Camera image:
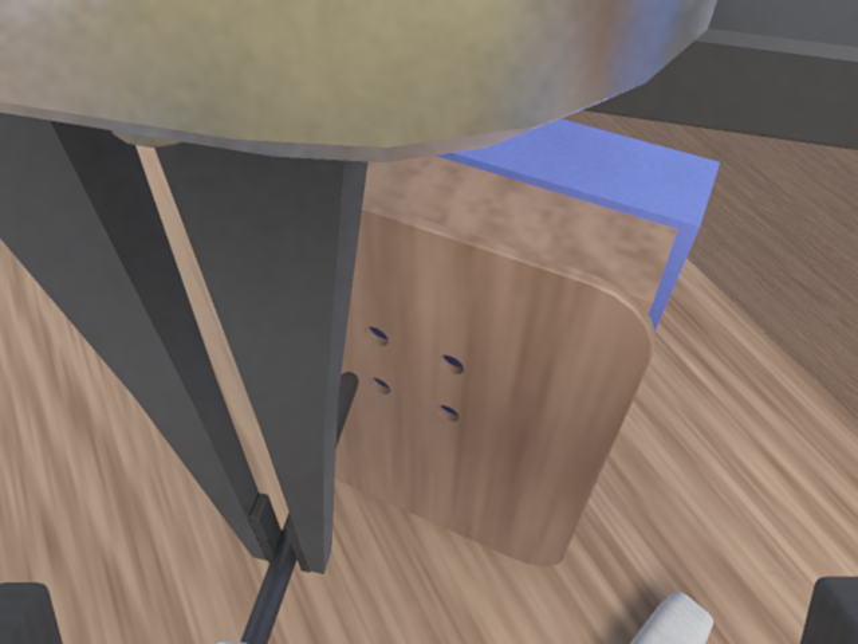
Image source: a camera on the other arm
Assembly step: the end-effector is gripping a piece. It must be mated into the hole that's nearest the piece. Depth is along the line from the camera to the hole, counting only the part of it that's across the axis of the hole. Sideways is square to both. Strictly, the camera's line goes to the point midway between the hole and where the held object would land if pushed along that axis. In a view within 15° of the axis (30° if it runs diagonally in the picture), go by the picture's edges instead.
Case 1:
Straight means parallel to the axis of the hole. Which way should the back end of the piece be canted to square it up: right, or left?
It should be canted left.
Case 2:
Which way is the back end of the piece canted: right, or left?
It's canted right.
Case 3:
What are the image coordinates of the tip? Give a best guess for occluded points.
(351, 373)
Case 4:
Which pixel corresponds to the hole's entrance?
(376, 336)
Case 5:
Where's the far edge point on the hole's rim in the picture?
(372, 342)
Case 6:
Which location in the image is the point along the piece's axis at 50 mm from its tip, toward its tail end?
(272, 591)
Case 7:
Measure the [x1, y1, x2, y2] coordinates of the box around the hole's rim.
[363, 326, 388, 345]
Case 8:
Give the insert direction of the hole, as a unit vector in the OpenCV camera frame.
[0.42, -0.70, 0.58]
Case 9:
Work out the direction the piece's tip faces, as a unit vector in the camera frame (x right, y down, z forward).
[0.22, -0.76, 0.62]
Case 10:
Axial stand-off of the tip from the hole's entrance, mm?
12.0 mm
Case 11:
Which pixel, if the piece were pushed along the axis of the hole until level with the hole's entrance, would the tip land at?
(376, 336)
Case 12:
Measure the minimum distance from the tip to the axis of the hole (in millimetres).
0.0 mm
